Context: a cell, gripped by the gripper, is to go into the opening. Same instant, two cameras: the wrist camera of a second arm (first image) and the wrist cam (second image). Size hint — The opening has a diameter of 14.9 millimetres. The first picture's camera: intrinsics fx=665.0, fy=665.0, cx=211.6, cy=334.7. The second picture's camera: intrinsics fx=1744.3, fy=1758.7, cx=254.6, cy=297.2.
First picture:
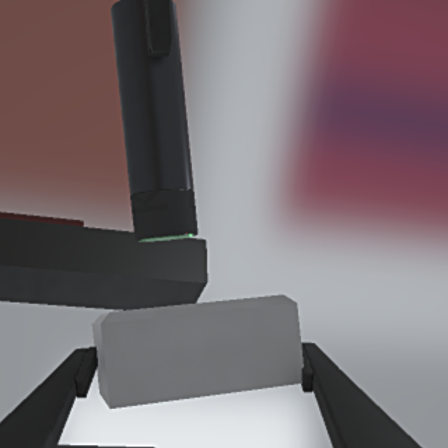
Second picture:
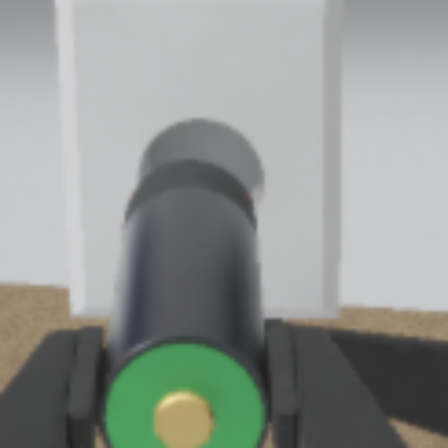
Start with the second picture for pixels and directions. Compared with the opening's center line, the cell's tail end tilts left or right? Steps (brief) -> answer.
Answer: Tip at (190, 222)
50 mm back along its center line: (184, 417)
If it were straight, that would be at (143, 414)
The difference has a component of 40.2 px right
At about 12.25 px/mm, that's 40.2 / 12.25 = 3.3 mm
Its tail end leans asin(3.3 / 50) = 4° that way, so its tip points left
Final answer: right
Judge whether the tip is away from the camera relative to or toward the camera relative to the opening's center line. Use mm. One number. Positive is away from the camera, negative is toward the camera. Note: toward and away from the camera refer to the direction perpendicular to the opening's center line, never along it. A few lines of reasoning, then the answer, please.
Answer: The second picture: tip at (190, 222), opening at (200, 181)
The first picture: tip at (166, 238), opening at (174, 306)
Let g be the gap along the axis, d the offset away from the second picture's camera, and s the offset to the right in the second picture
s ≈ 0.0 mm
In the second picture it looks 4.6 mm out along the axis: 0.3 g + 0.95 d = 4.6
In the first picture it looks 15.3 mm out along the axis: 1.0 g + 0.01 s = 15.3
Solving: g = 15.3 mm, d = 0.0 mm
Final answer: 0.0
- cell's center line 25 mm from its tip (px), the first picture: (155, 124)
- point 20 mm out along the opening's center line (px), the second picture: (187, 235)
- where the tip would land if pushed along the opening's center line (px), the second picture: (200, 181)
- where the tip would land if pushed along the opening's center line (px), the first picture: (174, 306)
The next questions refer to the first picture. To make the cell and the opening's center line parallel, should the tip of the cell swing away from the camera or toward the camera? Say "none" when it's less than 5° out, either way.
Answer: none
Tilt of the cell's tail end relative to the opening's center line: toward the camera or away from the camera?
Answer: toward
